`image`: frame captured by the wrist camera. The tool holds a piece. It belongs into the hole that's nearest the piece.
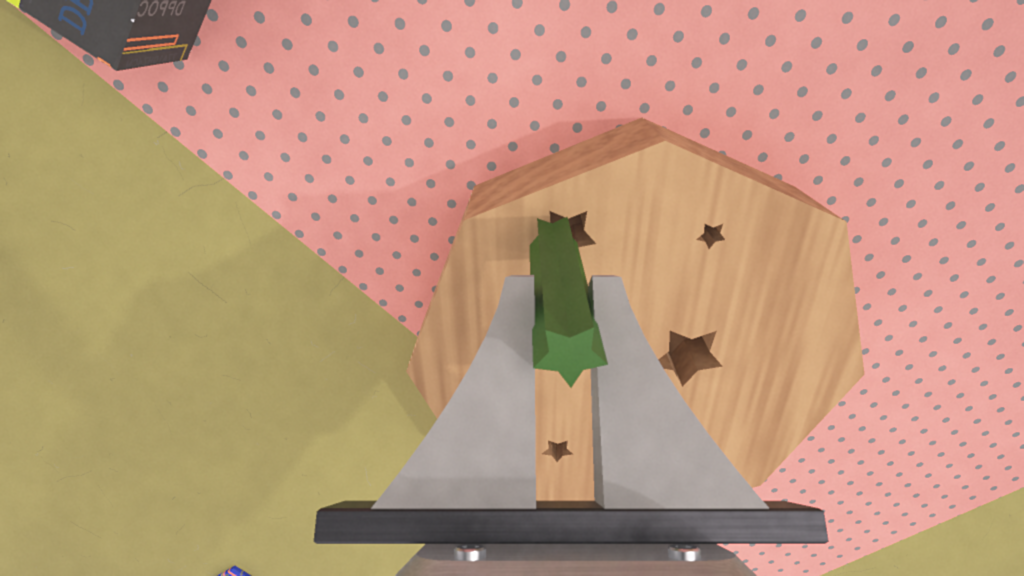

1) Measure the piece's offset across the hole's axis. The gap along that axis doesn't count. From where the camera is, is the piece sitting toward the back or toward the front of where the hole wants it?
front

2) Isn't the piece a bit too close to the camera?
Yes

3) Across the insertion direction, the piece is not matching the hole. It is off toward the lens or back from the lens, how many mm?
Toward the lens, 0.7 mm.

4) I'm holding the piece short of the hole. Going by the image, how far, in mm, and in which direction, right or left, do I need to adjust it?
4.1 mm, right

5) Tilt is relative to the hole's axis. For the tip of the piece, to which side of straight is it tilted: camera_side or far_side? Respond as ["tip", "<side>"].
["tip", "far_side"]

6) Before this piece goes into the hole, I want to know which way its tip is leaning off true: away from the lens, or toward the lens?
Away from the lens

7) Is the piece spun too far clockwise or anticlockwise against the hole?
anticlockwise

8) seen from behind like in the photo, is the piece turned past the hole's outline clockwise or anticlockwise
anticlockwise
